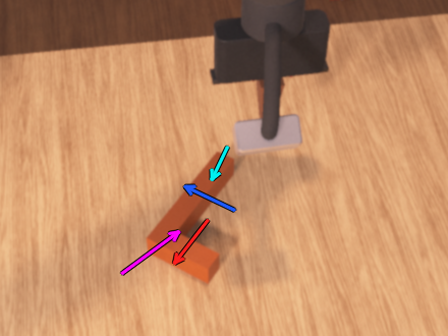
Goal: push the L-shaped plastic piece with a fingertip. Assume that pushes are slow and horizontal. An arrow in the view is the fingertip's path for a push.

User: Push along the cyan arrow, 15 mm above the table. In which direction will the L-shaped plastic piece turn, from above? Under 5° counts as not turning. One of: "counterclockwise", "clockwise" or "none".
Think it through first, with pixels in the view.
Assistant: The push goes from [227, 147] to [212, 179].
In the view, it goes mostly down.
The center of mass is at [192, 218].
The push's line passes through the center of mass.
Pushing down, through the center of mass, slides it with almost no turn.
Answer: none
